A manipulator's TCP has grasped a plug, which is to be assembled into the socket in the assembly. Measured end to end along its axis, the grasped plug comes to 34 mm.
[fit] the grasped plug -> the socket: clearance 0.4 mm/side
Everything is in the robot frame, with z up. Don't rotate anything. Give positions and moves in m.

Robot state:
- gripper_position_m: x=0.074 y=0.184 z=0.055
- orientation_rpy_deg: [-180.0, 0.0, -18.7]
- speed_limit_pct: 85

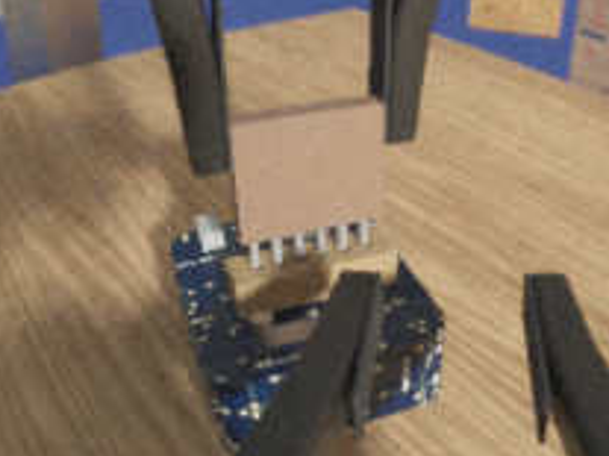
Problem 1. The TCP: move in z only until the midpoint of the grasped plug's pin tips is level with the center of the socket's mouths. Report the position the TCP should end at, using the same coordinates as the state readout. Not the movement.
x=0.074 y=0.184 z=0.055
